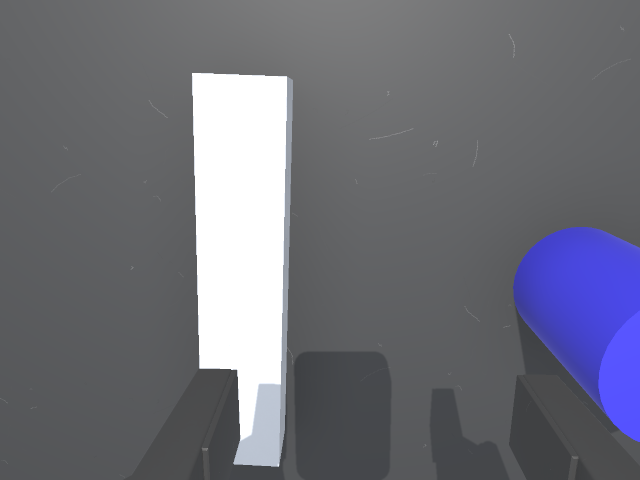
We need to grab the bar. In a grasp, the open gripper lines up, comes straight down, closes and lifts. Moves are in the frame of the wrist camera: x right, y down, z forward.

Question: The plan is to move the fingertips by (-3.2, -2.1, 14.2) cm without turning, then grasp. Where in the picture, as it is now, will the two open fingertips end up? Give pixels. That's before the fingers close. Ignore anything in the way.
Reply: (220, 275) and (345, 276)

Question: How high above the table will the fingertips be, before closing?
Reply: 0.3 cm

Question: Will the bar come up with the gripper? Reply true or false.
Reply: false

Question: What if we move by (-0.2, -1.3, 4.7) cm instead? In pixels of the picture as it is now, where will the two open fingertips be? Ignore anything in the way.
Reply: (254, 320) and (450, 323)

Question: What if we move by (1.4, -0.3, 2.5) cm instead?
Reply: (301, 366) and (527, 370)

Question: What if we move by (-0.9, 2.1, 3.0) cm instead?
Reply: (224, 442) and (442, 447)

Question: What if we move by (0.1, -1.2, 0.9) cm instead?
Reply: (247, 348) and (501, 352)
